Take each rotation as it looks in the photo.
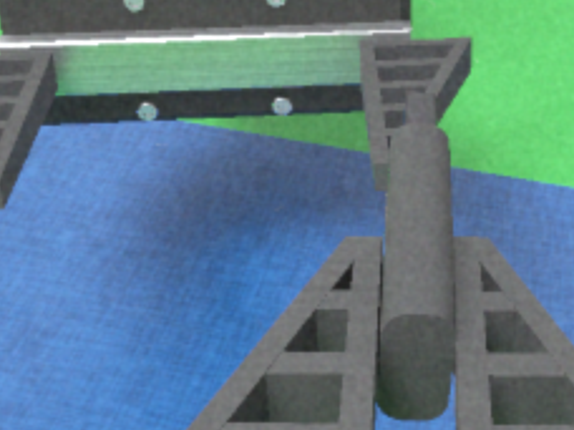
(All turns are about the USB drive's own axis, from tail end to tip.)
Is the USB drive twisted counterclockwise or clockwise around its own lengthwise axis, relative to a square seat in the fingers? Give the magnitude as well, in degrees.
3.8 deg clockwise
